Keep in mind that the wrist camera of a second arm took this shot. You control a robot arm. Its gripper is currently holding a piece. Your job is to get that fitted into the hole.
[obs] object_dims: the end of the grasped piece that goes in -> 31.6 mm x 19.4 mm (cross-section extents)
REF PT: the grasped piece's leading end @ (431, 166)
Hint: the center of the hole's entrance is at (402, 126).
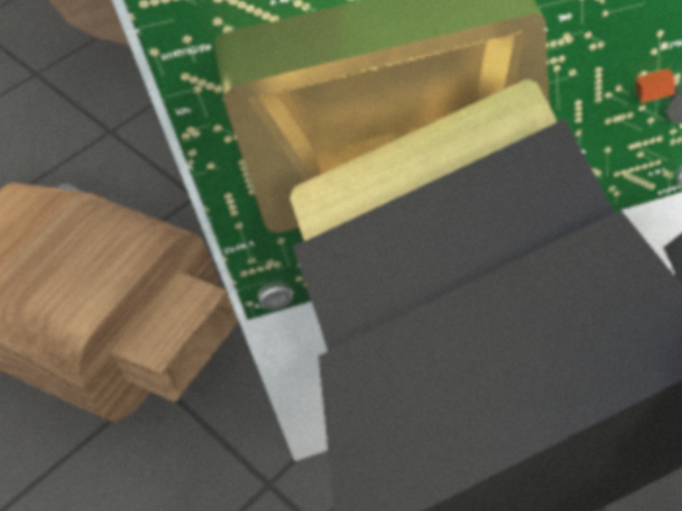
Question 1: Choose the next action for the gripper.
Swing the piece's tail end 3.1° left and 12.4° closer to the camera, pivoting on its leading end. Twist it 12.6° clockwise, as seen from its tail end. Shift the piece 2 mm left and 2 mm closer to the camera. Then guide it straight in.
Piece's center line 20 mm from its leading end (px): (490, 303)
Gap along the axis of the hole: 7 mm
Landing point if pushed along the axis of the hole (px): (418, 130)
